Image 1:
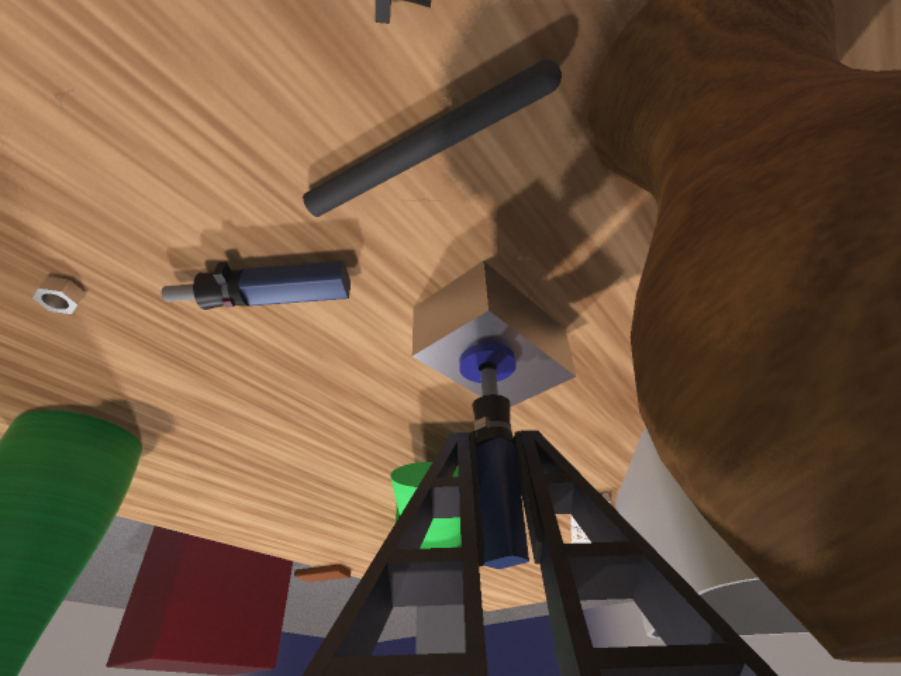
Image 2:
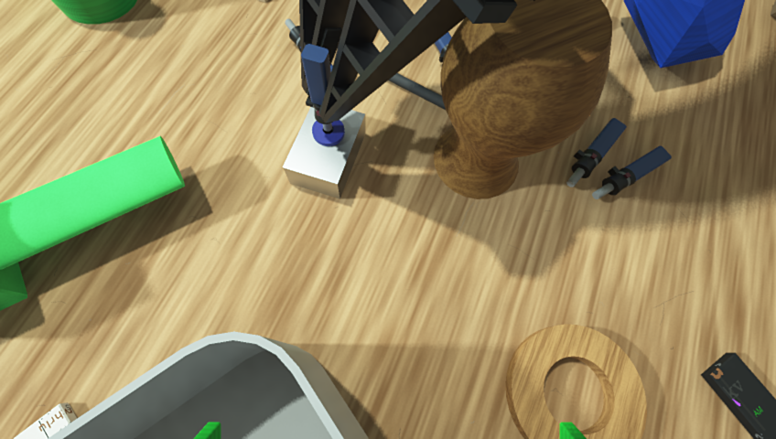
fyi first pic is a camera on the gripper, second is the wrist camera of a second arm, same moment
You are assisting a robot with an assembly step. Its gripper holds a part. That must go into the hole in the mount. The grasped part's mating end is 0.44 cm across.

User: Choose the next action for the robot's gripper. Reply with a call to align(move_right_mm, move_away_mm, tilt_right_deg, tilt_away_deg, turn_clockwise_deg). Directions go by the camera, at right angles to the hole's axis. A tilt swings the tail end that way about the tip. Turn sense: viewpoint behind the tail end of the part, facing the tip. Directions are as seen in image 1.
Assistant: align(0.0, 0.0, 0, 0, 0)

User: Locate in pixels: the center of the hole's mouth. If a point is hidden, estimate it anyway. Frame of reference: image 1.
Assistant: (487, 367)

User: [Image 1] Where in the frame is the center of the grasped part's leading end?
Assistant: (488, 372)

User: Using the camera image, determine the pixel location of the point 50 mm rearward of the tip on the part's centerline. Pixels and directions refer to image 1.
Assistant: (505, 560)

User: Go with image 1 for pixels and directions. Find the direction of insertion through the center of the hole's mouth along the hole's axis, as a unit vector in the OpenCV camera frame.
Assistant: [-0.03, -0.77, 0.64]

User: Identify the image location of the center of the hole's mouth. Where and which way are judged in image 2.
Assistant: (328, 129)

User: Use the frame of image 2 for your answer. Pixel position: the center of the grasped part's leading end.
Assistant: (327, 127)

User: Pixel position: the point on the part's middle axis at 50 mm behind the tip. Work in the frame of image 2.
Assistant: (314, 54)

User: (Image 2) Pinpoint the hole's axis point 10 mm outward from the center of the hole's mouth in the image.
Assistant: (326, 117)

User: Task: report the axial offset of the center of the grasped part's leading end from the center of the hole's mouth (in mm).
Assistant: 2 mm

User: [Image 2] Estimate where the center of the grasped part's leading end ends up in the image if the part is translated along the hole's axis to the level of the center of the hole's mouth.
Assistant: (328, 129)

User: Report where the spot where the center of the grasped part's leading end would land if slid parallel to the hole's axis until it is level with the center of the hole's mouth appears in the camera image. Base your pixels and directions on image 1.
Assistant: (487, 367)
